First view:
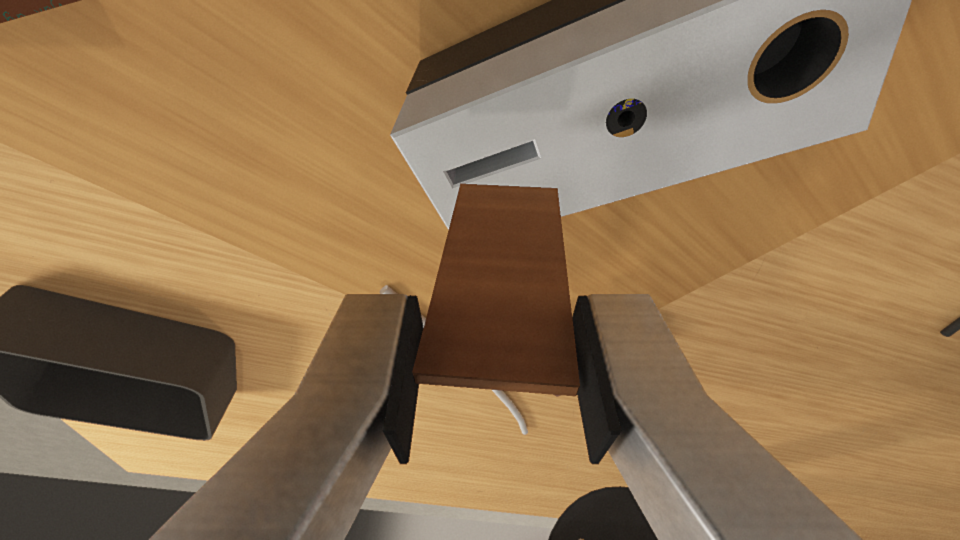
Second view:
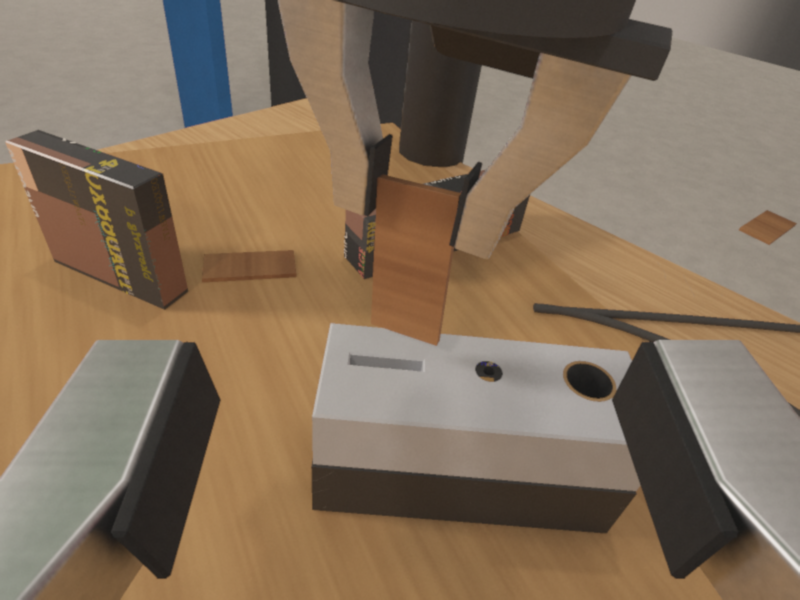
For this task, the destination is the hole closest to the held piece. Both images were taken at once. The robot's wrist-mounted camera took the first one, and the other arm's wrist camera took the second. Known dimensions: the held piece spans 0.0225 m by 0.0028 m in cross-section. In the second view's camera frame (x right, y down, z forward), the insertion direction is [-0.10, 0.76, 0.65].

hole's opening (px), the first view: (491, 165)
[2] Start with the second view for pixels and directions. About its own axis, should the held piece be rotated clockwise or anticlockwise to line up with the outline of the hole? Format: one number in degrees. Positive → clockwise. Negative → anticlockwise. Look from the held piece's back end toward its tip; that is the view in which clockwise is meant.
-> -22.1
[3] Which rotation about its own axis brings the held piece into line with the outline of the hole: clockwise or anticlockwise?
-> anticlockwise
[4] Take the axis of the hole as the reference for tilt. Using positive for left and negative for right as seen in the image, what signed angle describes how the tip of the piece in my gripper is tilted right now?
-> -2.1°
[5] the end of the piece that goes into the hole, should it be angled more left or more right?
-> left
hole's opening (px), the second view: (386, 361)
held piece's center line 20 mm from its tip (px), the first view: (504, 245)
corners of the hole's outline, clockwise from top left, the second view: (350, 353), (423, 360), (423, 370), (349, 363)
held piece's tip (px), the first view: (508, 190)
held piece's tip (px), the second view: (404, 332)
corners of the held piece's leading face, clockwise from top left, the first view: (460, 183), (557, 187), (556, 197), (460, 193)
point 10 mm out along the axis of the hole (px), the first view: (490, 186)
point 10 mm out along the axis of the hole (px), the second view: (389, 340)
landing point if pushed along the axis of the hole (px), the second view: (400, 363)
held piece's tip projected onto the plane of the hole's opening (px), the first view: (507, 159)
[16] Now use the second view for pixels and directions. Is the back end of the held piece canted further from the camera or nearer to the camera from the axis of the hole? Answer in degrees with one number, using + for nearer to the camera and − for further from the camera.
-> -3.8
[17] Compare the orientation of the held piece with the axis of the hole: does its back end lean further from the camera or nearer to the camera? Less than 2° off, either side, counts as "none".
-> further
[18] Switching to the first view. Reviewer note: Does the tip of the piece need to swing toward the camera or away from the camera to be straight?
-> The tip needs to swing 3.1° toward the camera.
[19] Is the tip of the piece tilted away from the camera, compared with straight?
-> Yes
